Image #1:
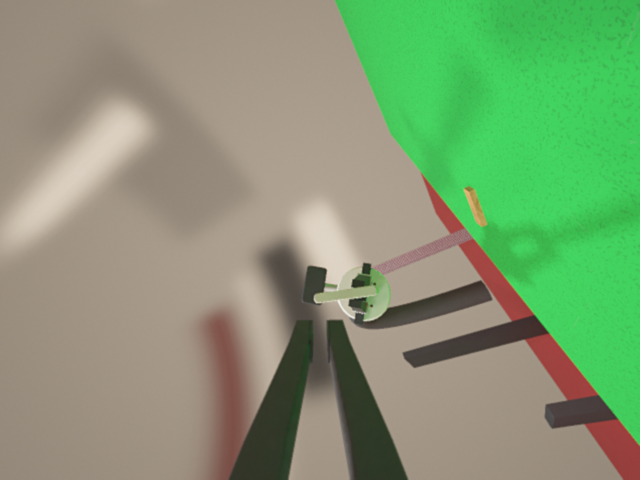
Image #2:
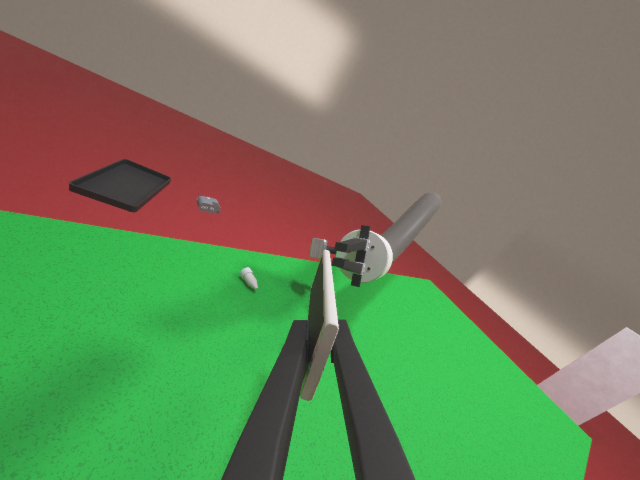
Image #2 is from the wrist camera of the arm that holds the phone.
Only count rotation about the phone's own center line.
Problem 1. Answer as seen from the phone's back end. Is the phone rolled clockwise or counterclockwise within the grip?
clockwise
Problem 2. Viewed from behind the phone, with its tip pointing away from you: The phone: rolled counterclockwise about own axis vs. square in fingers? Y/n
no
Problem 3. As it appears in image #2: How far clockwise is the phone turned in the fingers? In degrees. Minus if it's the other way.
18
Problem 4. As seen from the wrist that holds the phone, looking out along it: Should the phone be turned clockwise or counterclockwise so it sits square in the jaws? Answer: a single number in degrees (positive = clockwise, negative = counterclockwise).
-18
